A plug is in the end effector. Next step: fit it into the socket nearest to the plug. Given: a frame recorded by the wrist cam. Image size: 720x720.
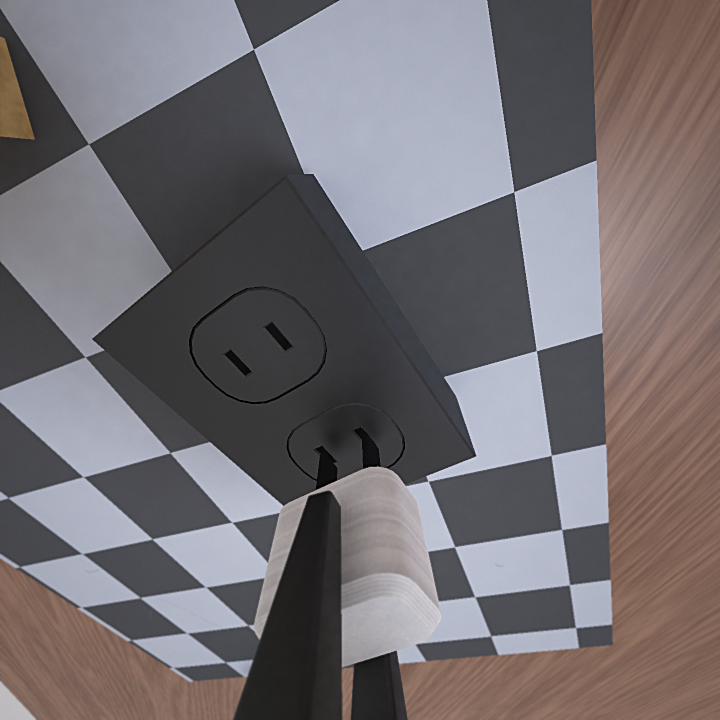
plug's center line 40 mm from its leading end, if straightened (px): (328, 638)
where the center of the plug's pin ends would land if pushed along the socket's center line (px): (349, 445)
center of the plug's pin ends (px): (349, 450)
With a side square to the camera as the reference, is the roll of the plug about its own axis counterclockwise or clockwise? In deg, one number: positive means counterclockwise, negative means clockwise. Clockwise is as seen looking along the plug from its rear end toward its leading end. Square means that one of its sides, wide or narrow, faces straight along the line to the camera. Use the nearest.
32
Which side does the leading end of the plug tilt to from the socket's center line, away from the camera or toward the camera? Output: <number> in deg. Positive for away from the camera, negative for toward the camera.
4
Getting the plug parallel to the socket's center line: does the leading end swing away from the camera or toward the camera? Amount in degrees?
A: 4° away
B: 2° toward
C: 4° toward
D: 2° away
C
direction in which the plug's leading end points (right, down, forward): [-0.02, -0.45, 0.89]
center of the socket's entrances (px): (345, 447)
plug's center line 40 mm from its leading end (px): (346, 631)
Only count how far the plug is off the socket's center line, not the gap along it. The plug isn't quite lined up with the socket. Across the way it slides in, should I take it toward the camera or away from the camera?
away
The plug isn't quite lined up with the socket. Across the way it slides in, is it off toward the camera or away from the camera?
toward
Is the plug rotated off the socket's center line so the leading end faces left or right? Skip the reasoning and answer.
left
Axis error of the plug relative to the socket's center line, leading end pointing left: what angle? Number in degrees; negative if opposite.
4
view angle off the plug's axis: 42°
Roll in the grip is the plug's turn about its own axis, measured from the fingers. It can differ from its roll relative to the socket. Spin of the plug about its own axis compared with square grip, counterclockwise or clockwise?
counterclockwise
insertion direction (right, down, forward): [0.05, -0.50, 0.87]
